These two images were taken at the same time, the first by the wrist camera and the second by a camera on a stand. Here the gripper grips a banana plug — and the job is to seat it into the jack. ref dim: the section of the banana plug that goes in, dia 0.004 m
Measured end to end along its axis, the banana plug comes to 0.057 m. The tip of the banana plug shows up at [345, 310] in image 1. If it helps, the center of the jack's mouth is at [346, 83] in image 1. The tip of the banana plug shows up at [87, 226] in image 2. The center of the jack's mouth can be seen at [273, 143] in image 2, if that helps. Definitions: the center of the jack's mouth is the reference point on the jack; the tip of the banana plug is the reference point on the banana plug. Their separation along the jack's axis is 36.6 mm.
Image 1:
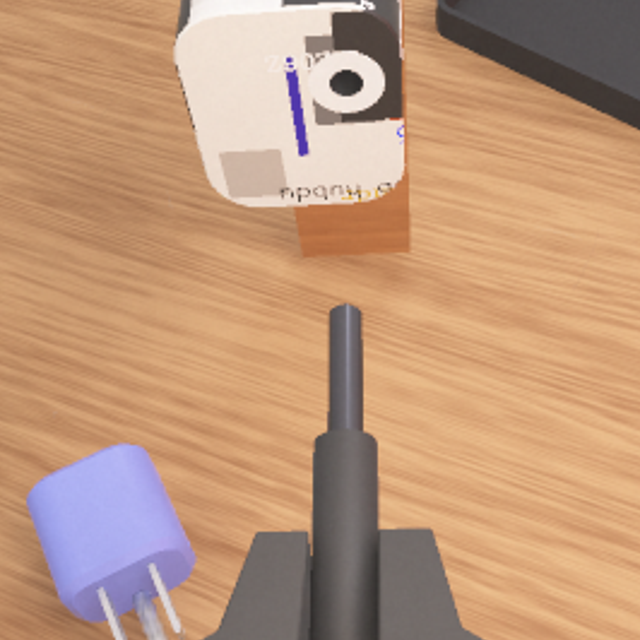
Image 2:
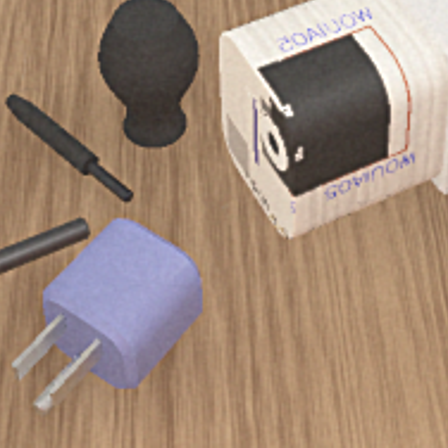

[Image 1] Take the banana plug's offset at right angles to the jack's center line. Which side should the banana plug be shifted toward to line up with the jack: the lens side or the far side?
the lens side
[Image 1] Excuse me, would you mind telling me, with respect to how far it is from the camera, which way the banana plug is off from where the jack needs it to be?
Too far from the camera
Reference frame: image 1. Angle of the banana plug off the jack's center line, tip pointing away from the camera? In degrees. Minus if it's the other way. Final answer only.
0
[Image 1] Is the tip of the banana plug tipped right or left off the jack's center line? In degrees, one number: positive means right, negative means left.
0
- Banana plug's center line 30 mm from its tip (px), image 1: [345, 547]
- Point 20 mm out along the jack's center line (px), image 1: [346, 192]
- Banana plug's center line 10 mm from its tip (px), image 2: [33, 248]
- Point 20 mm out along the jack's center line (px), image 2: [173, 183]
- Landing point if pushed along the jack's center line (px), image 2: [273, 151]
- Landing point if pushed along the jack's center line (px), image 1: [345, 97]
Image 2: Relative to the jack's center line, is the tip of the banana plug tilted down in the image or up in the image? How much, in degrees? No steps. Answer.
0 degrees
